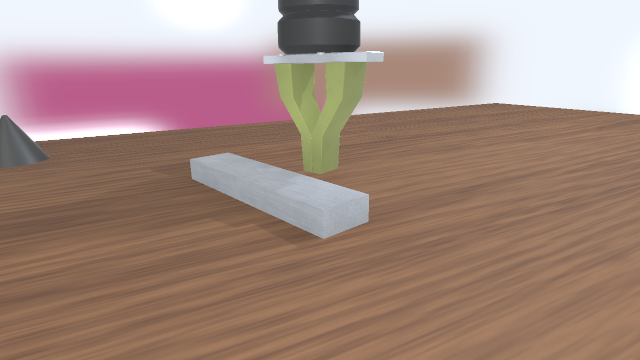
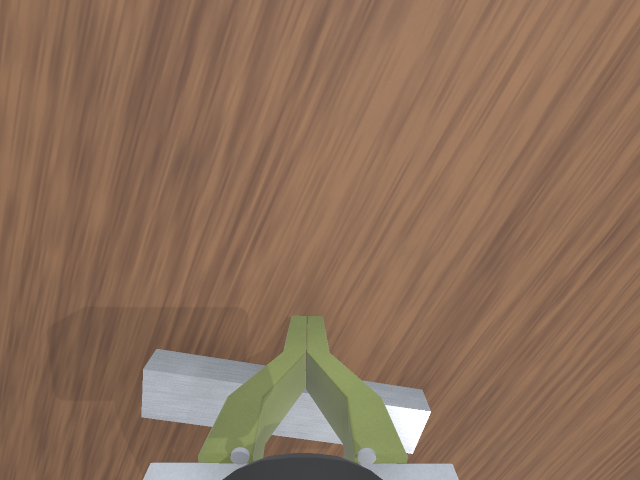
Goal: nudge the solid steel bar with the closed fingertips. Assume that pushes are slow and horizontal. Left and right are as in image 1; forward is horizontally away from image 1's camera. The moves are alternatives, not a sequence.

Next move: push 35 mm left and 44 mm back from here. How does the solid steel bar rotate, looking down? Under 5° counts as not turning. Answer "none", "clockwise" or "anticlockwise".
clockwise

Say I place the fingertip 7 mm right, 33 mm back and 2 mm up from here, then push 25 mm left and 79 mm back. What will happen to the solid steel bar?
It slides, and turns clockwise by about 35° (seen from above).

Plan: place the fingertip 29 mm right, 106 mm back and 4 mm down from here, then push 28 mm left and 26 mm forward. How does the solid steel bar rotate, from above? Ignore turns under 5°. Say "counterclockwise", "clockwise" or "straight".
straight
